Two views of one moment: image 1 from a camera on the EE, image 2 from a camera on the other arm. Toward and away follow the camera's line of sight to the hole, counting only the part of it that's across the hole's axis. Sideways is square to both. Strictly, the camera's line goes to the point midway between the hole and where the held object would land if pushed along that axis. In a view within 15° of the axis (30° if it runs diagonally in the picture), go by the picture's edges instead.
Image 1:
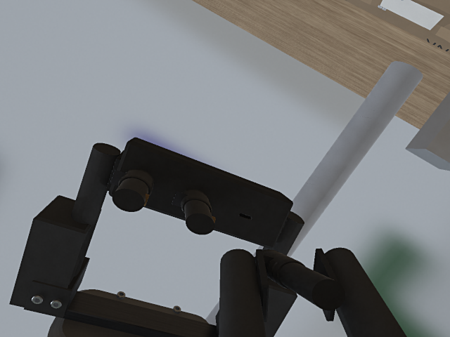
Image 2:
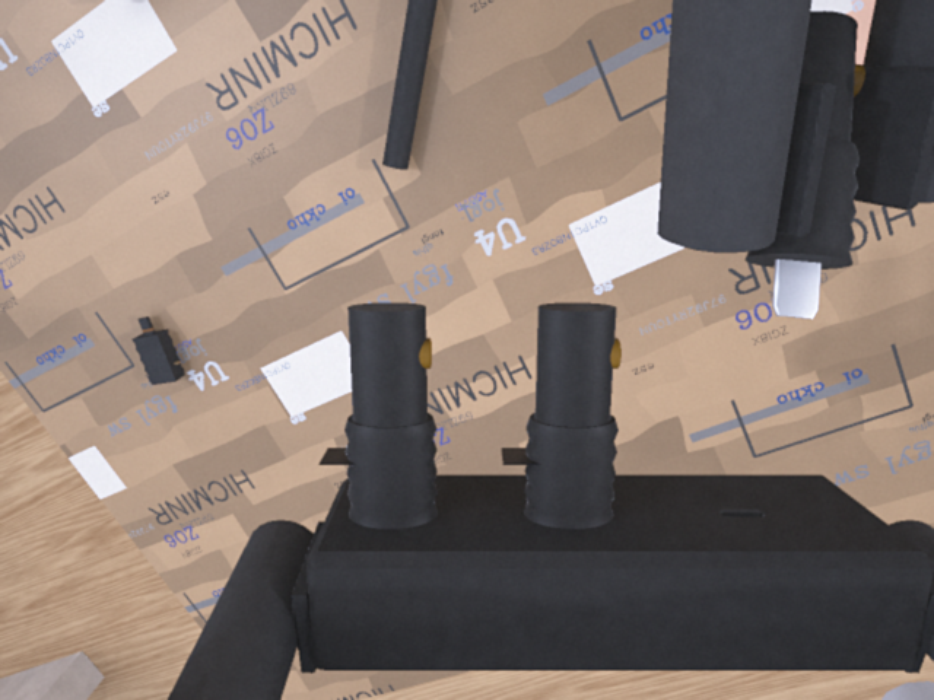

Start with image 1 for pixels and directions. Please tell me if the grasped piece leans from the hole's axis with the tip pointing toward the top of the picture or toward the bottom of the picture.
down

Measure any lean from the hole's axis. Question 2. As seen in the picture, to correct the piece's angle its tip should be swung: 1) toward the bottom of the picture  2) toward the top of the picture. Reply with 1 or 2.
2

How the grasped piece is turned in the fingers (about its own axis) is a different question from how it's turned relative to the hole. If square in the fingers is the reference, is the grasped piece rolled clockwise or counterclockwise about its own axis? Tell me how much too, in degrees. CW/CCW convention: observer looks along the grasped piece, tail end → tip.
19° clockwise

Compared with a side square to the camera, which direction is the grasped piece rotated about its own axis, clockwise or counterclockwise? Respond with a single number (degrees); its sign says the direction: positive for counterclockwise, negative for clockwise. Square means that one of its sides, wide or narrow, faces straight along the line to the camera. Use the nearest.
+12

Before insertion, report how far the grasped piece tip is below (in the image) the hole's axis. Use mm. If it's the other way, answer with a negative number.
+4.9

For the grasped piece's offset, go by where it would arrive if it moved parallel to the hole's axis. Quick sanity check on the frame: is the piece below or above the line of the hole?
Below

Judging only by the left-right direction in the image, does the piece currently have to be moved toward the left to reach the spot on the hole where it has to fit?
No

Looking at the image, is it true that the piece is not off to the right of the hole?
Yes
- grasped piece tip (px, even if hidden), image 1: [261, 257]
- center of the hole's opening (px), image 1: [245, 216]
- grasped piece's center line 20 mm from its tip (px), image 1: [292, 275]
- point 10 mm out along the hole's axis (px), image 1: [251, 225]
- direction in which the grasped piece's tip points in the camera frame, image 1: [-0.34, 0.04, 0.94]
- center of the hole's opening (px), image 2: [743, 513]
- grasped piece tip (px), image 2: [794, 317]
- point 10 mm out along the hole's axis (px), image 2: [751, 445]
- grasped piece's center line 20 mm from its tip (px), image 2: [805, 153]
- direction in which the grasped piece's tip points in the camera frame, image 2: [-0.09, 1.00, -0.04]
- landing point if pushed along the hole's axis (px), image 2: [767, 531]
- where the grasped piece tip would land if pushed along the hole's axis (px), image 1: [243, 227]

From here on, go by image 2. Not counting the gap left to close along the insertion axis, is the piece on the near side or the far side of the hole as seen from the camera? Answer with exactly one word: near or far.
near
